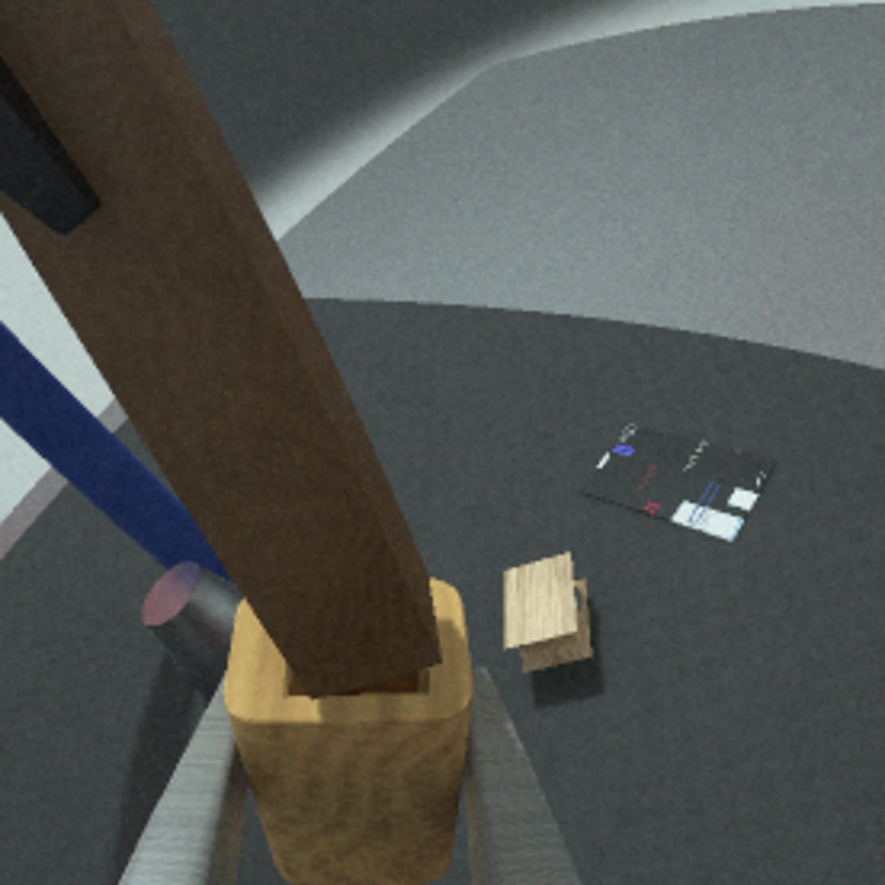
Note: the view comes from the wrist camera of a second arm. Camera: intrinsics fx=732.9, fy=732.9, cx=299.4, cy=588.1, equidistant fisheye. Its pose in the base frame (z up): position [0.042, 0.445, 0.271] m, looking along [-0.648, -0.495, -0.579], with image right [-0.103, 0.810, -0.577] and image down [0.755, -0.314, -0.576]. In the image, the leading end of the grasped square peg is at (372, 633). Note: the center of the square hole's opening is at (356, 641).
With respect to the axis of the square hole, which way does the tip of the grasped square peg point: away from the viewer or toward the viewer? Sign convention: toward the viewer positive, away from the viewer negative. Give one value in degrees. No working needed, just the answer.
3
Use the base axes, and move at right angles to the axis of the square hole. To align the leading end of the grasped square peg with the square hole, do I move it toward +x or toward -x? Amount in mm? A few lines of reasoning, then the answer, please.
Move to the right ≈ -2.6 mm, along [-0.10, 0.87, -0.48]
Move away from the viewer ≈ 2.6 mm, along [-0.99, -0.14, -0.04]
x: -2.6 × -0.1 + 2.6 × -0.99 = -2.3 mm
=> -x, 2.3 mm
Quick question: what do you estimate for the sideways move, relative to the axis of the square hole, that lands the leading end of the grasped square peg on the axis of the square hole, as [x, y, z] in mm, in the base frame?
[-2.3, -2.6, 1.2]
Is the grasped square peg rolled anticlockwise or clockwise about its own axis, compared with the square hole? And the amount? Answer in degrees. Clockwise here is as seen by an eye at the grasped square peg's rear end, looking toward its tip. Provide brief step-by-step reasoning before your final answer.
Across its tip, its midline runs from (312, 651) to (435, 614)
Matched to the square hole, that would run from (312, 649) to (435, 617)
So it's rolled about 3° anticlockwise
=> anticlockwise, 3 degrees
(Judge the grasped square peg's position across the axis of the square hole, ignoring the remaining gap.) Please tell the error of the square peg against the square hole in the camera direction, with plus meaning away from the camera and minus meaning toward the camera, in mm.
-2.6 mm
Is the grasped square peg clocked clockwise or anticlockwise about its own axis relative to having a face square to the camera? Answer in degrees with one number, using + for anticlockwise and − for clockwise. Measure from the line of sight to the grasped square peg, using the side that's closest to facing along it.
-16
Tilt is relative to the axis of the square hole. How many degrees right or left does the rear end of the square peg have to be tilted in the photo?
18° right.
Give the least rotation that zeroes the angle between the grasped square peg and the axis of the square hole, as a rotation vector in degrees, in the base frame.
[-18, 0, -2]
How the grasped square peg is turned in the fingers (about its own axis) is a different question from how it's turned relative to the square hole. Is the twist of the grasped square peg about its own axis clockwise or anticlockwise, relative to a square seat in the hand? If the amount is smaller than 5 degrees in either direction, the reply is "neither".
neither
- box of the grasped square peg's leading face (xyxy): [311, 572, 442, 700]
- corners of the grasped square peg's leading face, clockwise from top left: (313, 609), (428, 572), (442, 663), (311, 700)
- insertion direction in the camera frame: [0.11, 0.73, 0.68]
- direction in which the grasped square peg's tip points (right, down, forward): [0.41, 0.70, 0.58]
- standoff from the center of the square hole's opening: 4.2 mm
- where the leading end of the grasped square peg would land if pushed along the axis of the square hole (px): (373, 652)
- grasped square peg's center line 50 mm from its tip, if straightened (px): (351, 329)
